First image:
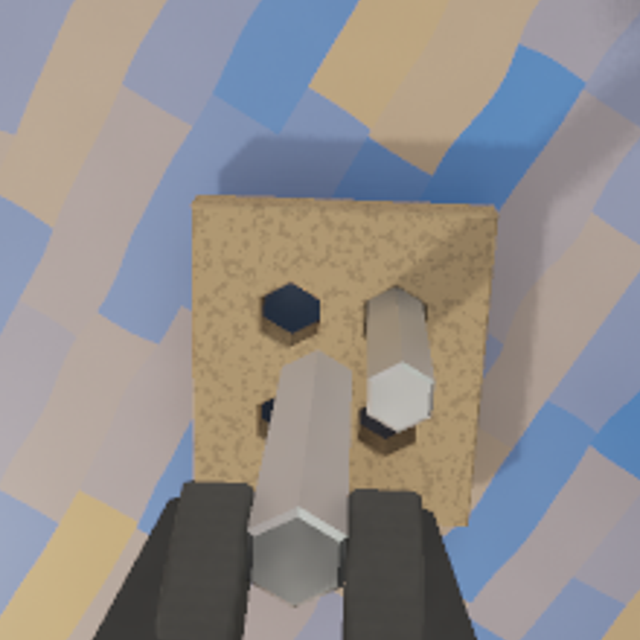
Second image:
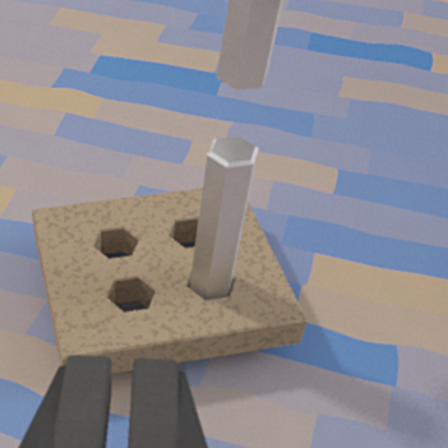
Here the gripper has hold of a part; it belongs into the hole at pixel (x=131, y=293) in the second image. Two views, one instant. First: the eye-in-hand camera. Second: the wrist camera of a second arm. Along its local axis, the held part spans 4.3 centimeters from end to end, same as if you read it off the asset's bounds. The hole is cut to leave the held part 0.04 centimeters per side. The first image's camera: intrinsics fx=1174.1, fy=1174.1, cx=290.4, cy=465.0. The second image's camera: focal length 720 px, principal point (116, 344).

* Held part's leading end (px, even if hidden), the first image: (316, 386)
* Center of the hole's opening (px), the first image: (387, 426)
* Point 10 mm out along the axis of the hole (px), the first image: (388, 453)
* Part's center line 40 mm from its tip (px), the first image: (297, 544)
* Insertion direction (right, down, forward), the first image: [0.06, -0.40, 0.91]
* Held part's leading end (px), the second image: (241, 78)
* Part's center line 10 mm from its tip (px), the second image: (252, 20)
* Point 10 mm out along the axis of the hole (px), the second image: (133, 257)
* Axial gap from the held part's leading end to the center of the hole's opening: 38.9 mm
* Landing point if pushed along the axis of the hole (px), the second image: (214, 246)
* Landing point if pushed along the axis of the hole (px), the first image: (326, 293)
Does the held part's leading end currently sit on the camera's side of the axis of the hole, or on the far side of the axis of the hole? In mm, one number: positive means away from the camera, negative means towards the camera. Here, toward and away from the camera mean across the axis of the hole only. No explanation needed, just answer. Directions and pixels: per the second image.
15.9
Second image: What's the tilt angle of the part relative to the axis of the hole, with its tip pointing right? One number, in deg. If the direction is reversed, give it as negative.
-1.3
